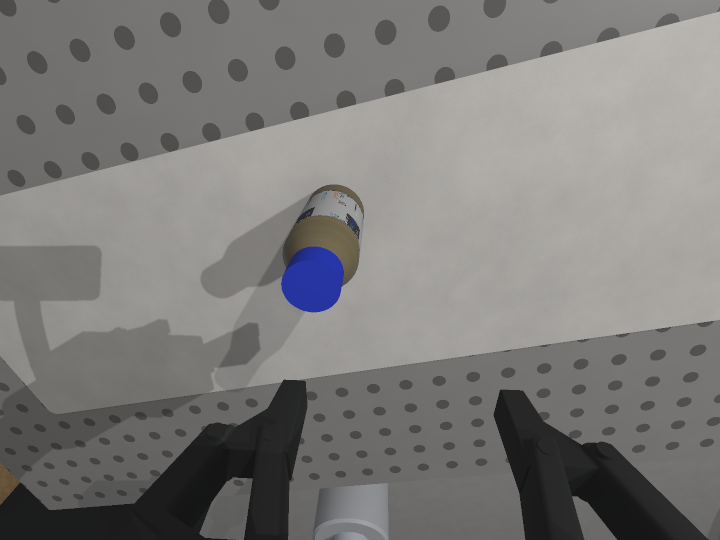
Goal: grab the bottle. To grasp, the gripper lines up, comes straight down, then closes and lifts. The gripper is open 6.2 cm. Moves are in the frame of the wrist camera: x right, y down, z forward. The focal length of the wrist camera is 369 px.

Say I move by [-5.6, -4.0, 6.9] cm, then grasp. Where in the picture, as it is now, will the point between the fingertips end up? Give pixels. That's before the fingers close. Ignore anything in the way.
[276, 273]

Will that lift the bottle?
No

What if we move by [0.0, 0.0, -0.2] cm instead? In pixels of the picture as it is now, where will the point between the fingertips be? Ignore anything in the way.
[401, 401]

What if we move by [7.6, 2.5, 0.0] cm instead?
[632, 474]

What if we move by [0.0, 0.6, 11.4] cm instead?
[380, 345]

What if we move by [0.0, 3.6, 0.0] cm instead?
[400, 507]

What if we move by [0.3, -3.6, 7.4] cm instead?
[391, 280]

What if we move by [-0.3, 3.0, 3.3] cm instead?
[384, 443]

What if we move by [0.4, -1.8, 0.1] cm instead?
[413, 343]

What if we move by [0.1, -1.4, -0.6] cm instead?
[405, 359]
